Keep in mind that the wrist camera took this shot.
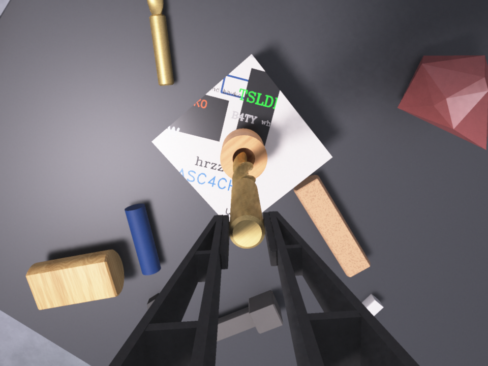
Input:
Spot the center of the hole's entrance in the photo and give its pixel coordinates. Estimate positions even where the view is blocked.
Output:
[243, 158]
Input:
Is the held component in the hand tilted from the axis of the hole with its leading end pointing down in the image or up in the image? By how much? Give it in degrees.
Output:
0.1 degrees down
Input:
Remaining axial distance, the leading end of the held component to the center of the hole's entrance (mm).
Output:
Unclear when looking along the axis: probably 0 to 17 mm. A look from the side would settle it.
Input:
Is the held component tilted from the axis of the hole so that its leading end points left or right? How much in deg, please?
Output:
0.1 degrees right
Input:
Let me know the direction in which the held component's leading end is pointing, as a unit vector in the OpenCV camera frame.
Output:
[-0.02, -0.27, 0.96]
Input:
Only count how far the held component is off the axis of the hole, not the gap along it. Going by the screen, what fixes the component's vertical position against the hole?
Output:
Bring it higher
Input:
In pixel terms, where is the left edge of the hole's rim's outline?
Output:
[232, 158]
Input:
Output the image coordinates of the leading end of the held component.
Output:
[242, 161]
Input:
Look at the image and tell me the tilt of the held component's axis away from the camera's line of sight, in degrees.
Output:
12.2
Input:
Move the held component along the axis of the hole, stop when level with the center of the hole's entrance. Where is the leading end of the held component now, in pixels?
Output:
[242, 160]
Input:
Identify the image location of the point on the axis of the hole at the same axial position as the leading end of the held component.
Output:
[243, 159]
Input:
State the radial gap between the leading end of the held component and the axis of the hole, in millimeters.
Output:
1
